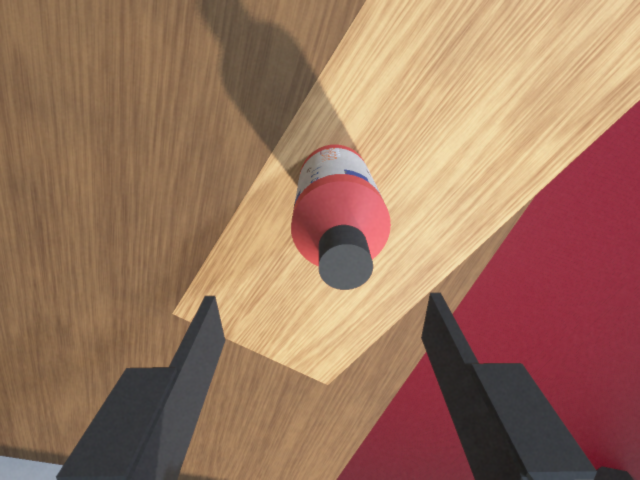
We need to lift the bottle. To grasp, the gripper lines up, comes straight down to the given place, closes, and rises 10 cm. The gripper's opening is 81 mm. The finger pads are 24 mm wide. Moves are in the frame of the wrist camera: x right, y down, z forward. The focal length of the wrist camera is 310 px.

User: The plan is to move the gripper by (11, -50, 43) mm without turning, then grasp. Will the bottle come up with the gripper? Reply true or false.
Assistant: false
